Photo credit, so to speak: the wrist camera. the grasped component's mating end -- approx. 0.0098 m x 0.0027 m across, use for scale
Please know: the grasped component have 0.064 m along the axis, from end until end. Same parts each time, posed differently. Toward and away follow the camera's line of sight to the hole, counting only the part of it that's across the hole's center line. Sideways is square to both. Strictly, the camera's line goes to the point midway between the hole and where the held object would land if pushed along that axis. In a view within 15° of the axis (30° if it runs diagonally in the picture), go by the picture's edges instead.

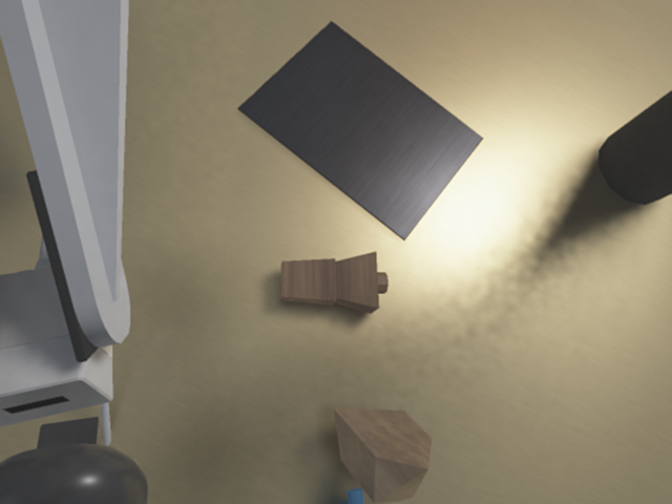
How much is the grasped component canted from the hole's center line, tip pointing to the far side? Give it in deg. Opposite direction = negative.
6
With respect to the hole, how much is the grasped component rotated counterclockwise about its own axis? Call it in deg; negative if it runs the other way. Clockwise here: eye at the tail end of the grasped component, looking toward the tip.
-8
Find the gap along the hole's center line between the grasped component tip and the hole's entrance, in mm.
5.0

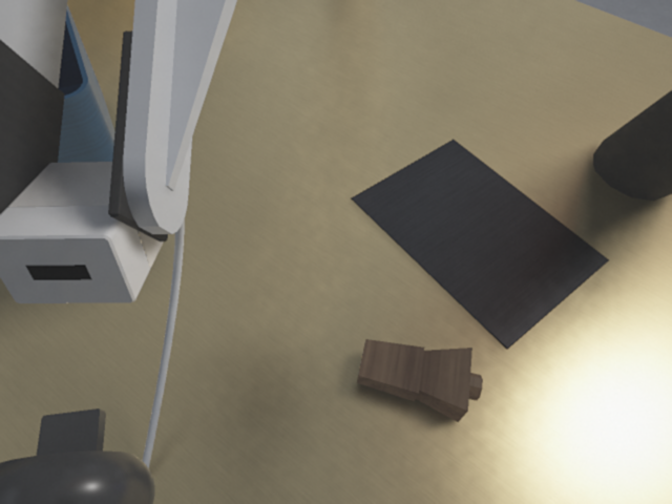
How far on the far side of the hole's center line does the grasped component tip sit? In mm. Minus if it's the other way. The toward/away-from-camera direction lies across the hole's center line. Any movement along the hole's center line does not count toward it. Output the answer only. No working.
13.4
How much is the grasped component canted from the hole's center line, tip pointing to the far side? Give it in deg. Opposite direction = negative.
-14
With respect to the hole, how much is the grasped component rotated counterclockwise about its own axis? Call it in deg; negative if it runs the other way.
-1
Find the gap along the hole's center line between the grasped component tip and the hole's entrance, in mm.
15.5
